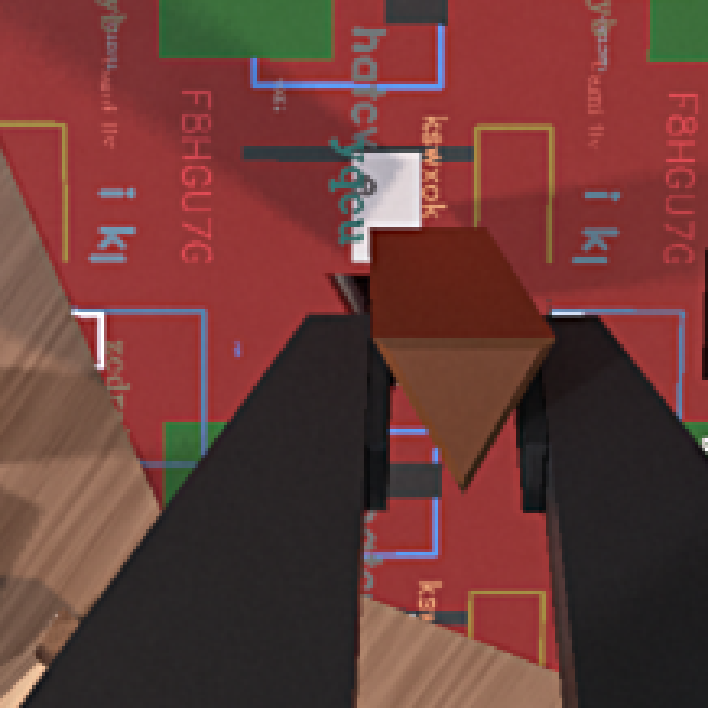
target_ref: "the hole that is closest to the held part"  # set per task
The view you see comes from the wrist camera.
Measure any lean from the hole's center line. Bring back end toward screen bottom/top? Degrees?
Toward screen bottom, 4°
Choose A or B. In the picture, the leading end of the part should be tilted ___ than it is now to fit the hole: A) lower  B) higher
B
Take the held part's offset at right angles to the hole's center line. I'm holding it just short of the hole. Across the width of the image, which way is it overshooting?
To the right.
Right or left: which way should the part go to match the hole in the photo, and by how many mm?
Left, 3.9 mm
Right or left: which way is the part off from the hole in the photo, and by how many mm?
Right, 3.9 mm
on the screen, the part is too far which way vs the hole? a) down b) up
b
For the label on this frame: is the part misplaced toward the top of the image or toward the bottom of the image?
Top
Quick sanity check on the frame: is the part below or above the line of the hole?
Above
